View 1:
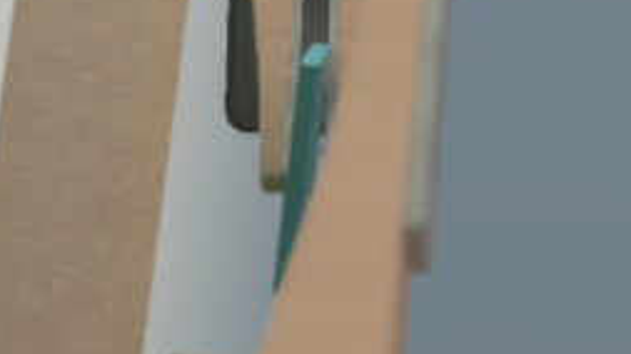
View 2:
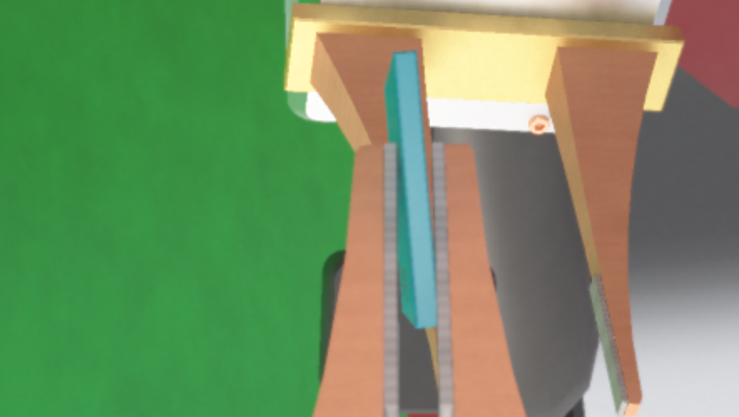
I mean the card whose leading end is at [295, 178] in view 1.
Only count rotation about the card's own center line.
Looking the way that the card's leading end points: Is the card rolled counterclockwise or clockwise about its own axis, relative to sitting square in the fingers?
counterclockwise

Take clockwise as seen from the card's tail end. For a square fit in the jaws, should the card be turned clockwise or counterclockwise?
clockwise

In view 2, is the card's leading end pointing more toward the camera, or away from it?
away
